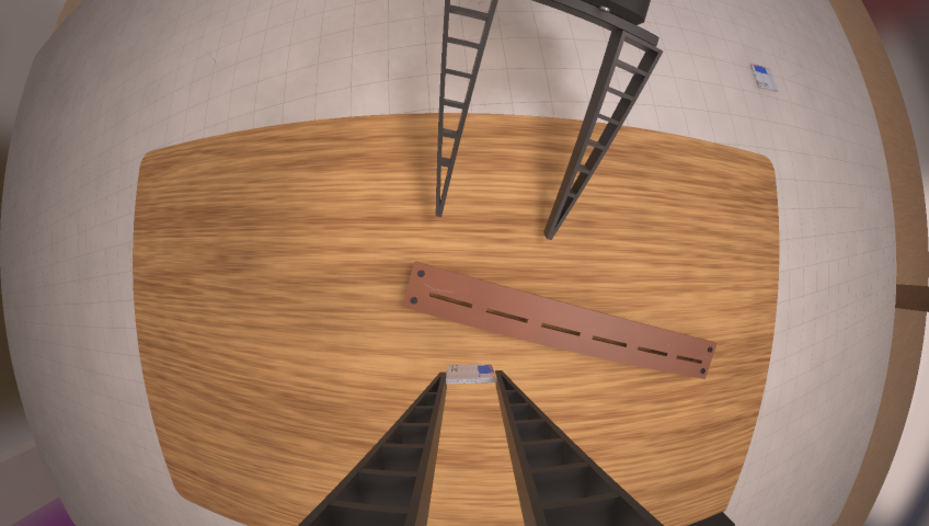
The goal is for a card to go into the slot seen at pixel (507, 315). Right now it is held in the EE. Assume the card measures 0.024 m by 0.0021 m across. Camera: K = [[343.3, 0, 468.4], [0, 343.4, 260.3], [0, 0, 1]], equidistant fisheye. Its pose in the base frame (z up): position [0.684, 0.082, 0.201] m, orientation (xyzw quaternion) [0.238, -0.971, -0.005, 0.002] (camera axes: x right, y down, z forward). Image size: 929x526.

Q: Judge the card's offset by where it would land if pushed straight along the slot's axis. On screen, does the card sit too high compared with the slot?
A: No
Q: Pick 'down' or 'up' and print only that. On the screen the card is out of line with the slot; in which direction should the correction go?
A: up
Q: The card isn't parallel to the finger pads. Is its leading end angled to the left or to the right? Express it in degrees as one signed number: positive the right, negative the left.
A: -1
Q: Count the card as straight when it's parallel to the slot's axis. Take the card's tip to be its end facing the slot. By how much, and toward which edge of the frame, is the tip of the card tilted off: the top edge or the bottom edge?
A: 5° toward the bottom edge
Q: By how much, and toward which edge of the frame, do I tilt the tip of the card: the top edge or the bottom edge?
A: 5° toward the top edge
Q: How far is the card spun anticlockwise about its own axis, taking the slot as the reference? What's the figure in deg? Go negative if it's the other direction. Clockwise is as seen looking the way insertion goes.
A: 17
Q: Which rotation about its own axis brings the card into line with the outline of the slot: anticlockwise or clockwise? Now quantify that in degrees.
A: Clockwise, 17 degrees
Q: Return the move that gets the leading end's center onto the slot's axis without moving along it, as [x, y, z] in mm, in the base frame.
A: [-5.6, -34.8, 0.0]
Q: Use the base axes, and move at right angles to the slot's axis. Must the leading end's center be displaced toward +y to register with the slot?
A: No
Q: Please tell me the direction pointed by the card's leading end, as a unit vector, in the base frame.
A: [-0.02, 0.09, -1.00]
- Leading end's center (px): (469, 366)
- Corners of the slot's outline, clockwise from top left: (487, 308), (528, 319), (527, 323), (485, 312)
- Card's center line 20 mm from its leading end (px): (470, 375)
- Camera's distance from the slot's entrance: 19.3 cm
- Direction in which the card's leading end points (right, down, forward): [-0.03, 0.08, 1.00]
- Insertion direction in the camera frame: [0.00, -0.01, 1.00]
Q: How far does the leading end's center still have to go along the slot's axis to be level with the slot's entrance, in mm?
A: Hard to tell from nearly end-on: about 0 to 13 mm. A side view would help.
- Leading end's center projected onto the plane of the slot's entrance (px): (469, 364)
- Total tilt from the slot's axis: 6 degrees
